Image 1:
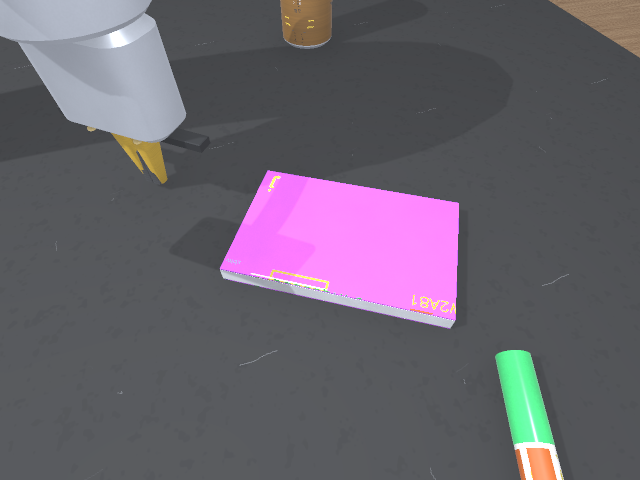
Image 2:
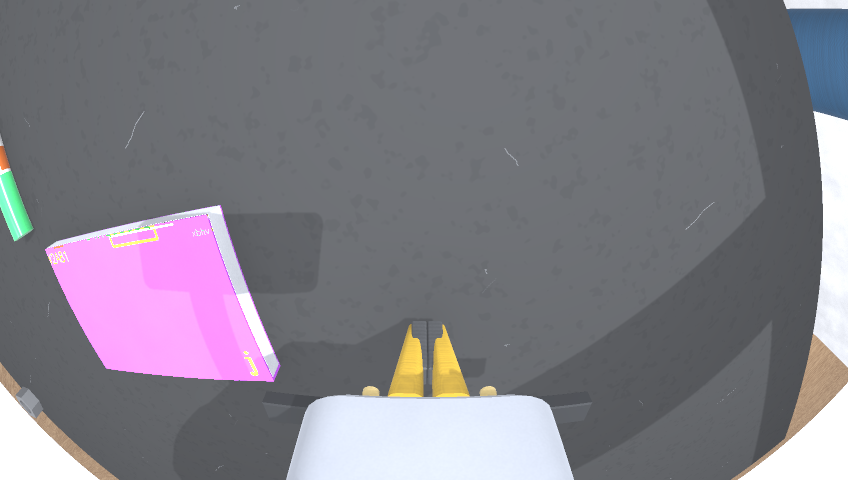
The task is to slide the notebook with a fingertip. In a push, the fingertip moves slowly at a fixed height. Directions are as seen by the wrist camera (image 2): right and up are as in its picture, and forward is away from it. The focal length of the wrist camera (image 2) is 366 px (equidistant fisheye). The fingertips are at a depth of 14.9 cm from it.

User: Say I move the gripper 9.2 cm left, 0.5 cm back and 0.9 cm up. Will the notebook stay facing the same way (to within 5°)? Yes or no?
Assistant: Yes
